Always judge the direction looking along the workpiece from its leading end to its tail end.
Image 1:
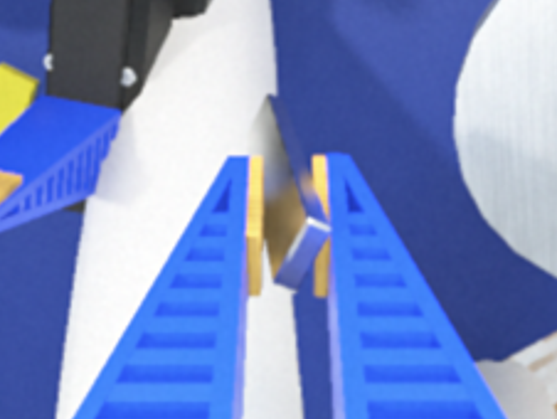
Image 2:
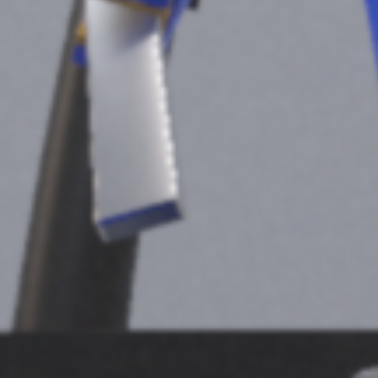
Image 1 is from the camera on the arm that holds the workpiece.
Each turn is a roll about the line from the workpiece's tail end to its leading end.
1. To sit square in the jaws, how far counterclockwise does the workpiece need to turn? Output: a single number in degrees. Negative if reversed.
-27
